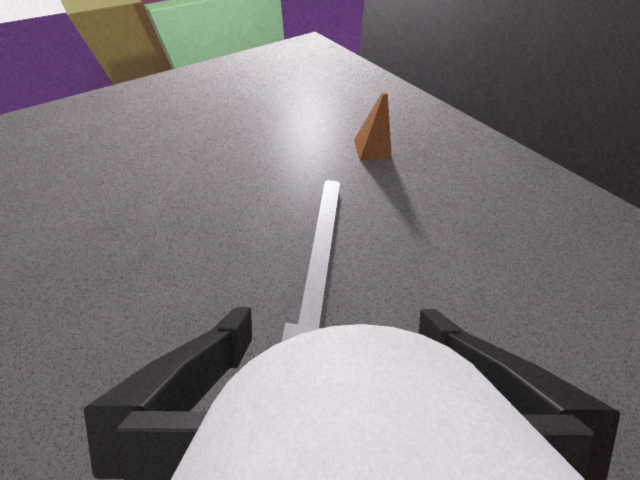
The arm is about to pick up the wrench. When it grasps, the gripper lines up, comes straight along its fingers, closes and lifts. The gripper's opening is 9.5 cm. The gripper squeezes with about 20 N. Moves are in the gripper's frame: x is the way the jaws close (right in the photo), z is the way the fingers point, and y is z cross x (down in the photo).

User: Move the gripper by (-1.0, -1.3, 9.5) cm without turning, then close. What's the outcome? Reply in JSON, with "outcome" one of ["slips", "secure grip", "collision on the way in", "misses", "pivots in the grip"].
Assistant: {"outcome": "secure grip"}

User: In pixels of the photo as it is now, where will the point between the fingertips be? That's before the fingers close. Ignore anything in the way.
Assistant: (319, 263)

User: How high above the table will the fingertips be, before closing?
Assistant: 1.1 cm
